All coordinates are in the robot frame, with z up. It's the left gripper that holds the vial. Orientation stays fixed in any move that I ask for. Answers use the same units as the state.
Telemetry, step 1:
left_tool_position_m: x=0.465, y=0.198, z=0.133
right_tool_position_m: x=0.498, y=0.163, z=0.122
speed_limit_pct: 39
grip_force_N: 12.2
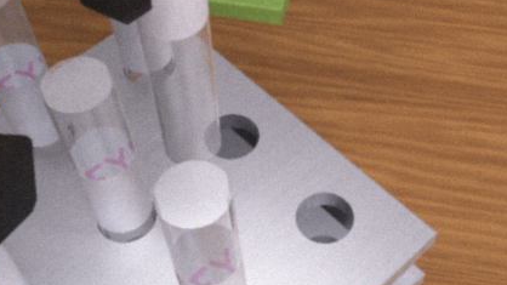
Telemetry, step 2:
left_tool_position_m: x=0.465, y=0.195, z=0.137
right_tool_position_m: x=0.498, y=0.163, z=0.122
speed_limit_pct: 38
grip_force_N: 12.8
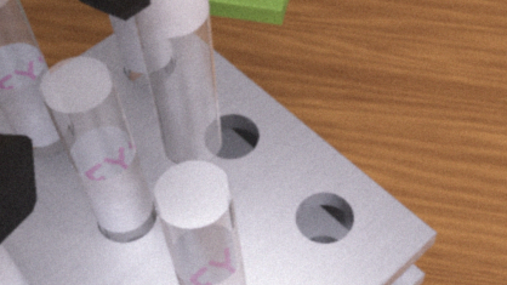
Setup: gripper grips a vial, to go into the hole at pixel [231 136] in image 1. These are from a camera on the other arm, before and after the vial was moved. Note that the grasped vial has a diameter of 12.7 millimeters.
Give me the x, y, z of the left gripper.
x=0.465, y=0.195, z=0.137
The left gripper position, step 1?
x=0.465, y=0.198, z=0.133
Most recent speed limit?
38%
